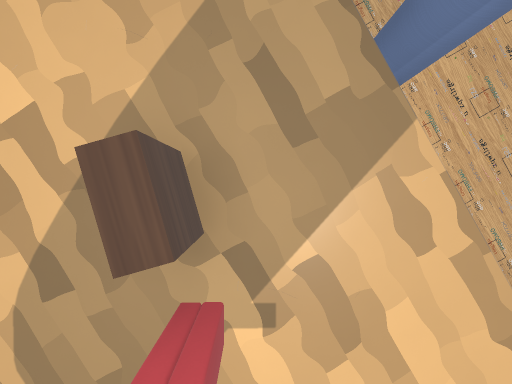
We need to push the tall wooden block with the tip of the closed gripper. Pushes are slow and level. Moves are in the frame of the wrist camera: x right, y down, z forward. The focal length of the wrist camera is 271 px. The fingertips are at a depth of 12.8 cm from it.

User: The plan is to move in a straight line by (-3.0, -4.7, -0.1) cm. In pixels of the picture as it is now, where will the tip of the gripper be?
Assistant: (137, 224)

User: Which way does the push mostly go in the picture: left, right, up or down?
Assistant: up

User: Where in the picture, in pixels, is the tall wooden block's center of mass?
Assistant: (154, 200)

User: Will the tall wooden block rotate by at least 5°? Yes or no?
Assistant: Yes
